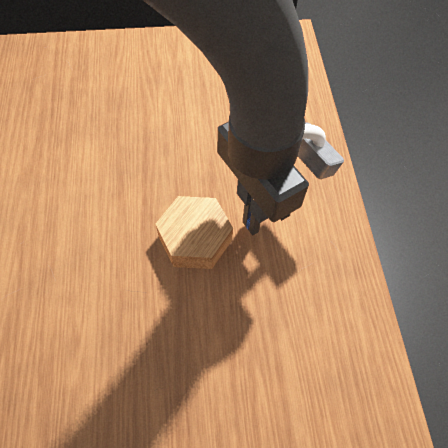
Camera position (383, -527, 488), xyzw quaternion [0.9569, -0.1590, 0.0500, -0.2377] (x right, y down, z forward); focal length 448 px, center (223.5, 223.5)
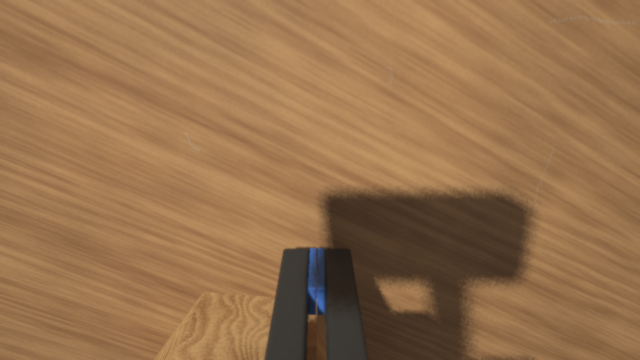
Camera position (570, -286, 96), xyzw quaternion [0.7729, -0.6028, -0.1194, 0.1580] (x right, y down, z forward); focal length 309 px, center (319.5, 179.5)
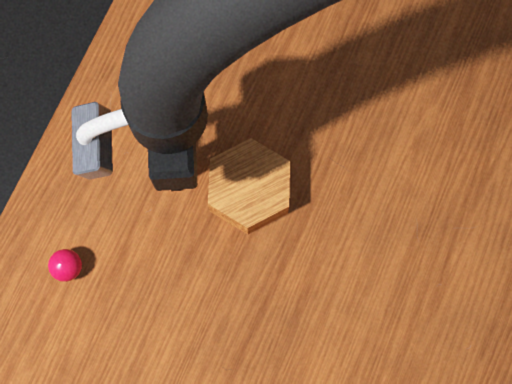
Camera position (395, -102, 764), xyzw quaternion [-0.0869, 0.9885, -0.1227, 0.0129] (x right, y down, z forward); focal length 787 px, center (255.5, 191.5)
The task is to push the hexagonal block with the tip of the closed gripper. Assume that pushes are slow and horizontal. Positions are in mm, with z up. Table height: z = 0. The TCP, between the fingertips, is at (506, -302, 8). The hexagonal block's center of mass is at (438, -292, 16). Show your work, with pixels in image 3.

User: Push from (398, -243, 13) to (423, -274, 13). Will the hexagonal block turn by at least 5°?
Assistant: Center of mass: (249, 186)
Path: (281, 242) to (261, 206)
Looking along the push, its line passes 1 mm right of the center of mass.
That leaves almost no lever to turn it.
Answer: No
